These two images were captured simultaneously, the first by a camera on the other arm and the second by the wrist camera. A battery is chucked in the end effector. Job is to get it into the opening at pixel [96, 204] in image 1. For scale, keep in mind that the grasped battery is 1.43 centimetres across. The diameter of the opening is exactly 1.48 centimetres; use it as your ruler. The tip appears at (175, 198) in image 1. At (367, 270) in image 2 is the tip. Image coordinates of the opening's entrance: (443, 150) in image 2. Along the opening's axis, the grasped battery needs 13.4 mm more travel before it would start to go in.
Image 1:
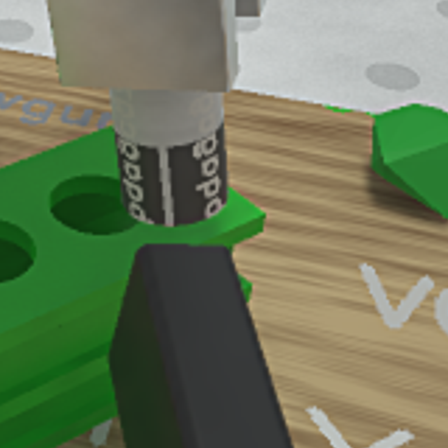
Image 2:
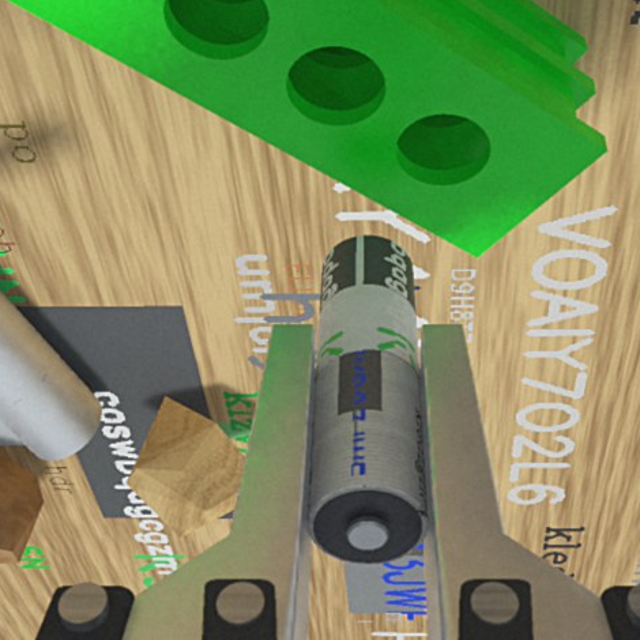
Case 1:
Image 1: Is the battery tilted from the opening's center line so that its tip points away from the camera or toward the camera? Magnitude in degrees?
Toward, 4 deg

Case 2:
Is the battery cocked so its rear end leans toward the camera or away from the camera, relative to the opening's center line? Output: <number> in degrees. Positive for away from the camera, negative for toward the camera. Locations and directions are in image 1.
4

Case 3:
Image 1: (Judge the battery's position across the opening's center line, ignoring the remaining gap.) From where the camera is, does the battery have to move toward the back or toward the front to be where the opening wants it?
back

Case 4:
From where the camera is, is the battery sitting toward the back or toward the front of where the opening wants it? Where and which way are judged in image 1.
front

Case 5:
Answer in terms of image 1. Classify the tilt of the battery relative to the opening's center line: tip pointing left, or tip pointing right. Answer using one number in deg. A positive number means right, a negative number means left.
10

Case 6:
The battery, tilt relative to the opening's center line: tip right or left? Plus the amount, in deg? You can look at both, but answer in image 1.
Right, 10 deg
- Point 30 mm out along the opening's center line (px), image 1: (110, 35)
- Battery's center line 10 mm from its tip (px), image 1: (169, 135)
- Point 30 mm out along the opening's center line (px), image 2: (448, 297)
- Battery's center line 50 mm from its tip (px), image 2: (367, 528)
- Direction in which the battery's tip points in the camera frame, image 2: [0.00, -0.57, 0.82]
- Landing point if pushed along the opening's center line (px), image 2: (369, 210)
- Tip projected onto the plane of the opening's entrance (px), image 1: (165, 271)
